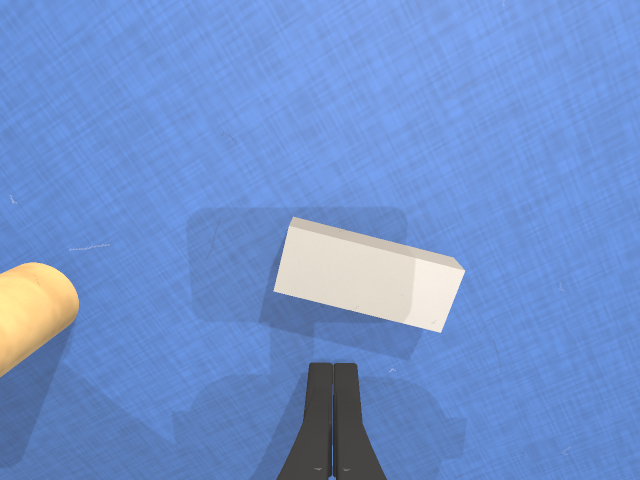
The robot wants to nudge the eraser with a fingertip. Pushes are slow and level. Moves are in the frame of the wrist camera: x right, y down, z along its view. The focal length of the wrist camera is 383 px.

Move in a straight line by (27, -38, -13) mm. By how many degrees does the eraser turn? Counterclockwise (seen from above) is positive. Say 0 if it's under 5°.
40
